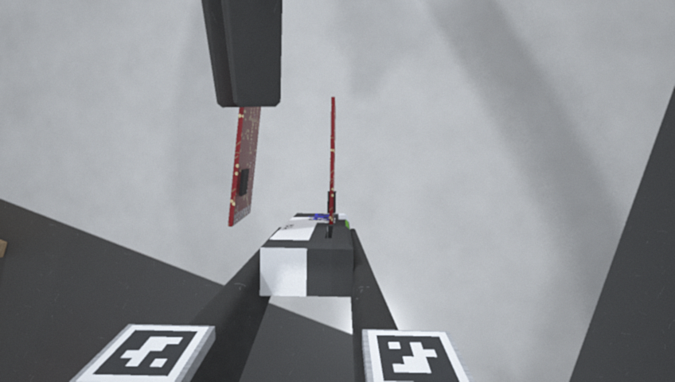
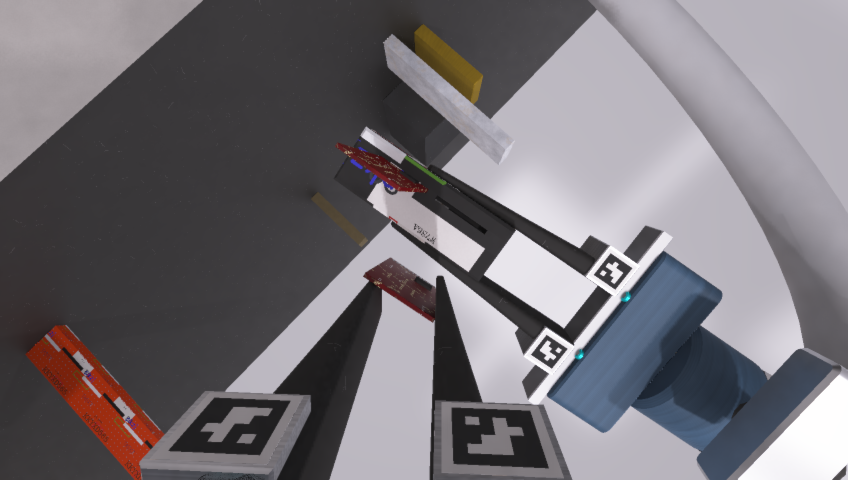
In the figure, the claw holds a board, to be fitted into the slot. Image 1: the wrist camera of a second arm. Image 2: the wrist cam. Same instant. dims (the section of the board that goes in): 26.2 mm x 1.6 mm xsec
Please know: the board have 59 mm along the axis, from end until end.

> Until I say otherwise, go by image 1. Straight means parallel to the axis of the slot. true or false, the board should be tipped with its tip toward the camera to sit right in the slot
true
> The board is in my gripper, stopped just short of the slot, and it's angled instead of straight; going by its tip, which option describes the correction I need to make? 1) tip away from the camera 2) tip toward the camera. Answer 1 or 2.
2
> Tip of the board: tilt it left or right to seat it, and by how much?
Right by 6°
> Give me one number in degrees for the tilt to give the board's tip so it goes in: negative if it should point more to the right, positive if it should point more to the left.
-6°
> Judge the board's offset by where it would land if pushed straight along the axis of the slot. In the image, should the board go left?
No
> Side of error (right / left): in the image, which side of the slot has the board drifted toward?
Left
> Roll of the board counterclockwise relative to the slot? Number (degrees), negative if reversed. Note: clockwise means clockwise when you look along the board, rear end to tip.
2
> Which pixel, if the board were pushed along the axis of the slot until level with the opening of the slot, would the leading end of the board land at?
(240, 229)
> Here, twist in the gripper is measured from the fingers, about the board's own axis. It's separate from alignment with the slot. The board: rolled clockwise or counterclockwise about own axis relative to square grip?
Clockwise
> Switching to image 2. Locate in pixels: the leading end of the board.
(414, 274)
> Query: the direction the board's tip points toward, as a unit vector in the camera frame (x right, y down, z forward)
[0.06, -0.04, 1.00]
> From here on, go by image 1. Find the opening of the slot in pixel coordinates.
(329, 231)
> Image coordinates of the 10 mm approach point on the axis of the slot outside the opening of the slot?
(330, 204)
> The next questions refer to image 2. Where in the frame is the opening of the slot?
(460, 214)
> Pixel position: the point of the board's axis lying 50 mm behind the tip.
(402, 293)
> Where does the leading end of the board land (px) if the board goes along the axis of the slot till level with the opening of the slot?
(415, 273)
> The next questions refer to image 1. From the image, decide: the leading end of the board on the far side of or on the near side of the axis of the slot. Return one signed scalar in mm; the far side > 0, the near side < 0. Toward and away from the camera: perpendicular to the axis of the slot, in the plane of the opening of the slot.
6.6
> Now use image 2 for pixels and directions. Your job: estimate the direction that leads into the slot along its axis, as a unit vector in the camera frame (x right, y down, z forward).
[0.17, -0.10, 0.98]
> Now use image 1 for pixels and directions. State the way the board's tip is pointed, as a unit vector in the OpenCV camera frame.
[-0.13, 0.99, 0.11]
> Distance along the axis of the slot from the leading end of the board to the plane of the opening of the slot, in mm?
3.6 mm
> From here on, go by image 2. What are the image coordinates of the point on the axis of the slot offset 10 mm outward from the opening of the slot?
(458, 215)
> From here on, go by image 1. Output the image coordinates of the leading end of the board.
(240, 219)
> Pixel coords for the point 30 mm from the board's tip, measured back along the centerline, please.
(248, 138)
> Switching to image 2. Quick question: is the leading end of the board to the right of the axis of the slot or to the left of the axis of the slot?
Left
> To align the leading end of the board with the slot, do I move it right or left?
Right
